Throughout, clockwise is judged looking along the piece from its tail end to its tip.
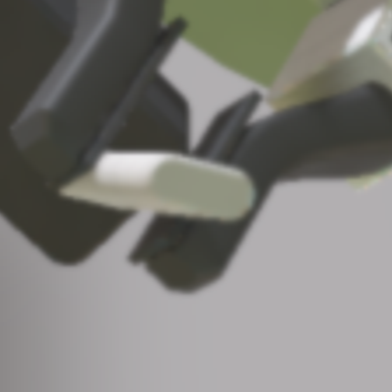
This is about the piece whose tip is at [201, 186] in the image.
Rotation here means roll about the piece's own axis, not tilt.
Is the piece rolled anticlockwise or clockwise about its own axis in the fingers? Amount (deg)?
29° clockwise
